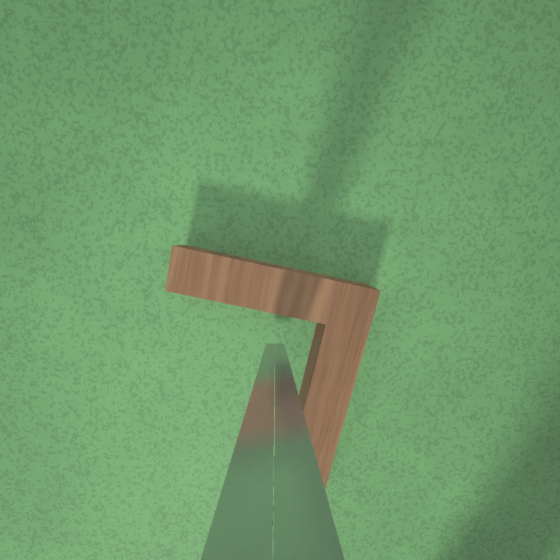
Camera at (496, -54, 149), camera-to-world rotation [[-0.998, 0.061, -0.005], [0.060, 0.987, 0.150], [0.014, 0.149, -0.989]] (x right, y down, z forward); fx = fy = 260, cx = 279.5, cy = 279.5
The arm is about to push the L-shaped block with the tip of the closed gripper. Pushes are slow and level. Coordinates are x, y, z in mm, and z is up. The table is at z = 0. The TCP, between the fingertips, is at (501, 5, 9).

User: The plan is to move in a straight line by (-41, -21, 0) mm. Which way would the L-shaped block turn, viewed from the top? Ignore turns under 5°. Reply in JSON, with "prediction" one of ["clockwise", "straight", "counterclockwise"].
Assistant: {"prediction": "clockwise"}
